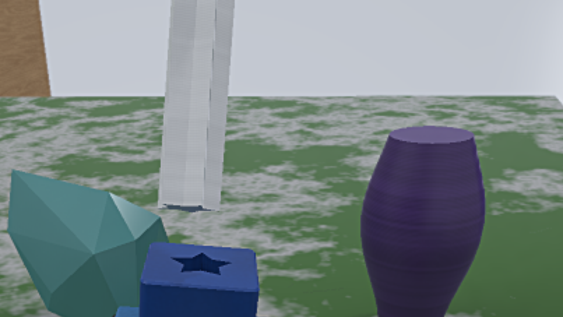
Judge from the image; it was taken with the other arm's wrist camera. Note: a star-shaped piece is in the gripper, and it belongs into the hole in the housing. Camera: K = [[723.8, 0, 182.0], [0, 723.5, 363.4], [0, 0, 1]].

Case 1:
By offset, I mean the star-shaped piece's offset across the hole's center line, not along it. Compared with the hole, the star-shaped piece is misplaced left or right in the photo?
Left

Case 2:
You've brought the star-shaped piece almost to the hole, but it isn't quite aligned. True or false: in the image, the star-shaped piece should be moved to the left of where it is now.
False

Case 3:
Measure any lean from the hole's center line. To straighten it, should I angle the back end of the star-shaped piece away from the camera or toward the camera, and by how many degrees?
Toward the camera, 23 degrees

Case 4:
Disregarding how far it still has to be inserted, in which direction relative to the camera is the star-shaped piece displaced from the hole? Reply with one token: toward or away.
toward

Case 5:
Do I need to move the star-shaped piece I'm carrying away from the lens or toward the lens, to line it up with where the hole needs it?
I need to move it away from the lens.
